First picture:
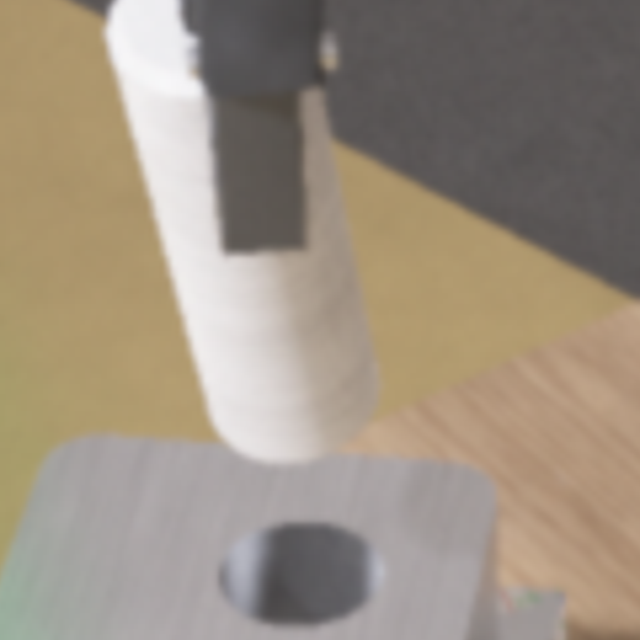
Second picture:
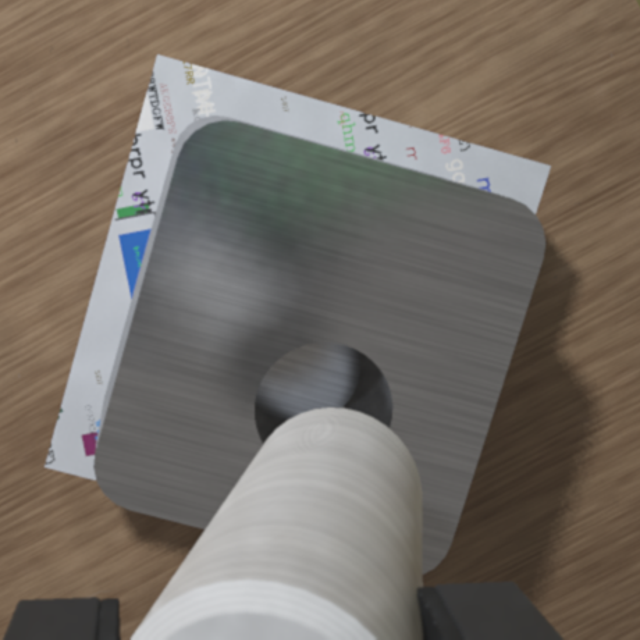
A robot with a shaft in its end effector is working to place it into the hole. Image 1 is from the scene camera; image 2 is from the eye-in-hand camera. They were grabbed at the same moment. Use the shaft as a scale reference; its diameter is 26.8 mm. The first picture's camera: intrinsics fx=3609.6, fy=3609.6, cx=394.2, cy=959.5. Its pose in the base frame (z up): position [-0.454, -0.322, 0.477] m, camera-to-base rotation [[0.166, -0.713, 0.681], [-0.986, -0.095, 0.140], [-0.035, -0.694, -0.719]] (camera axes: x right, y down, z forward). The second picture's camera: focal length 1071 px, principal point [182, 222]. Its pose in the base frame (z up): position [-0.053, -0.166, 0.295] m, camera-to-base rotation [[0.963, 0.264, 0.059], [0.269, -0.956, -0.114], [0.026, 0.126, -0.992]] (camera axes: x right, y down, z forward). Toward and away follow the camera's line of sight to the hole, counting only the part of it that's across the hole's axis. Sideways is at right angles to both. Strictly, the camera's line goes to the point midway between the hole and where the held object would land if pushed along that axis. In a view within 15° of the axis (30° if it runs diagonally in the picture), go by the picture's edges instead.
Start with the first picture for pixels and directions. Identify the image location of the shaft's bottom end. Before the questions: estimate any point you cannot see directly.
[297, 401]
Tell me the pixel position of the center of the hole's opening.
[300, 573]
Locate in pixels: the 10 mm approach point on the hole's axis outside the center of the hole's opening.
[297, 526]
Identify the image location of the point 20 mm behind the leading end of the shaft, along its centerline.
[277, 320]
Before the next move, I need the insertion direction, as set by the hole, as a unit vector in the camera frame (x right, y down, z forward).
[0.04, 0.69, 0.72]
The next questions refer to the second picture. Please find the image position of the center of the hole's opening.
[323, 410]
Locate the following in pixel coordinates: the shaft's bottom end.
[336, 489]
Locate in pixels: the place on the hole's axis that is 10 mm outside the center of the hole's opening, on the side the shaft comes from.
[332, 426]
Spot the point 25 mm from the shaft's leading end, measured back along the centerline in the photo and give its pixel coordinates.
[322, 534]
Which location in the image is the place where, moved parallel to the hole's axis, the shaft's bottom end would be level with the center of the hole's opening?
[303, 416]
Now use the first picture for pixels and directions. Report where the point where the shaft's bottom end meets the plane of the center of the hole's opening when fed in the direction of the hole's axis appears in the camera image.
[310, 588]
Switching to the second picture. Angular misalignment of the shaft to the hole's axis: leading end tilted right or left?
Right
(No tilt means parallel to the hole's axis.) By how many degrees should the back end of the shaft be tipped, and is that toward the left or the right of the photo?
10°, toward the right.
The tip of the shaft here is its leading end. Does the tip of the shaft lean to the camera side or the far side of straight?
It leans to the far side, by 12°.
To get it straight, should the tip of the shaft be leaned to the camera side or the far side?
Lean it 12° to the camera side.
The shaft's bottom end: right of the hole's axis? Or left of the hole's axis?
Left
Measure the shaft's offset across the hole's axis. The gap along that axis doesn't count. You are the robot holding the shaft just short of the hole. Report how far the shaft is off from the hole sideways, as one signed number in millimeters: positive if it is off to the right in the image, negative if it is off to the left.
-4.1 mm
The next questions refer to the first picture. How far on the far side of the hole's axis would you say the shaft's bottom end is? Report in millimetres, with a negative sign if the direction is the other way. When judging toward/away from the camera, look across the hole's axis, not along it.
-3.9
